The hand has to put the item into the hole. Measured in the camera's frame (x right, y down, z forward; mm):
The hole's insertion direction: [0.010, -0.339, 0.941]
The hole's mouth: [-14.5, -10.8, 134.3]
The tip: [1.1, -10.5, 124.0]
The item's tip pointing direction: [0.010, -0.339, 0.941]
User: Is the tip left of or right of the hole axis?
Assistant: right
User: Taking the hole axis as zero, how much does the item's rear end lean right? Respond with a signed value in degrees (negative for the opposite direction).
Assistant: 0
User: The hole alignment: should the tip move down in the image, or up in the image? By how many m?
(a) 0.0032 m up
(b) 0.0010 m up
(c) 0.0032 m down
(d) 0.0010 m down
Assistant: c
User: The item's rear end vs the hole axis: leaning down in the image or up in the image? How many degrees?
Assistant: 0°
